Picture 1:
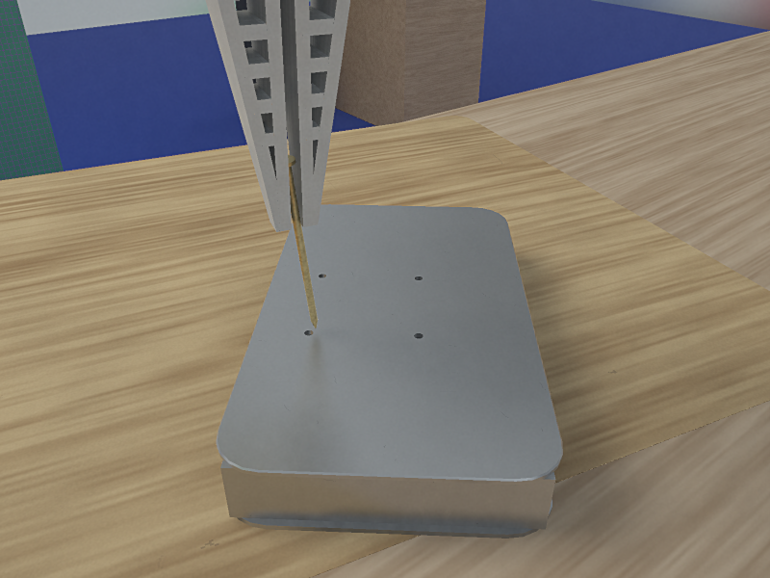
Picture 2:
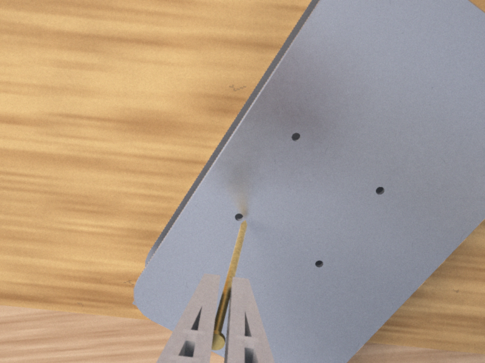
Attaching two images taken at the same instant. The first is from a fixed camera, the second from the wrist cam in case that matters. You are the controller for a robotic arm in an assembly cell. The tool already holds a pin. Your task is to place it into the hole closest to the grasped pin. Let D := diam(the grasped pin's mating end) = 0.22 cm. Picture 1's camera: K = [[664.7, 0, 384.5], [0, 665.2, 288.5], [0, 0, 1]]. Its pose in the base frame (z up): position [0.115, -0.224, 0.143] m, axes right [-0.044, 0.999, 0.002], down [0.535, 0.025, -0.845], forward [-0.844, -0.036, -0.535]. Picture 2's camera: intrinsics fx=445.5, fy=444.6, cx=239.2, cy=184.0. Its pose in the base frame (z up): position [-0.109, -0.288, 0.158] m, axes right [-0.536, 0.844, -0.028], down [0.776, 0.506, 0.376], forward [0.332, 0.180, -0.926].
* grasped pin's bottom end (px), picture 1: (315, 328)
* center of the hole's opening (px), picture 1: (308, 332)
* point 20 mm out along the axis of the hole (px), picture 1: (304, 277)
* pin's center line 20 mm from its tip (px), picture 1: (306, 276)
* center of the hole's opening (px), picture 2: (239, 217)
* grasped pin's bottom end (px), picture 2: (245, 220)
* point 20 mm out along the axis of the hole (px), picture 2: (237, 246)
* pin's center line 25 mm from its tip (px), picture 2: (234, 261)
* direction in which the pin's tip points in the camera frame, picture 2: [0.13, -0.41, 0.90]
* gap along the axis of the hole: 1.3 mm
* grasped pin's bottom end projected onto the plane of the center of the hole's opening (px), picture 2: (245, 218)
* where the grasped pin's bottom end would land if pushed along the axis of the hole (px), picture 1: (315, 331)
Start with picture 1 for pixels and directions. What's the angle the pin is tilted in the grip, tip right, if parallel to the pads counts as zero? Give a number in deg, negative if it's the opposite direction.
6
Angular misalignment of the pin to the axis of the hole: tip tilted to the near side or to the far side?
far side
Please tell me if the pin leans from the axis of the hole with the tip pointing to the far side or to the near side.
far side
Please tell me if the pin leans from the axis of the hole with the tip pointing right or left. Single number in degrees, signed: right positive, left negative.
5
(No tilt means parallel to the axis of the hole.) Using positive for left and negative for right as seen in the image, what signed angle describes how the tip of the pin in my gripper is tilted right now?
-5°
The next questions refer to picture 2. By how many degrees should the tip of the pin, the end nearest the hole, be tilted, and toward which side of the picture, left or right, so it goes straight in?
6° to the left
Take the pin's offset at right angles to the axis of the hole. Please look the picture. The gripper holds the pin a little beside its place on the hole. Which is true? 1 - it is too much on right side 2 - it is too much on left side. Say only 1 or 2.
1
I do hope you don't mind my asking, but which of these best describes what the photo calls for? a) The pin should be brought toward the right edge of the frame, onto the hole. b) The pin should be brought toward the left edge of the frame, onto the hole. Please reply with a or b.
b
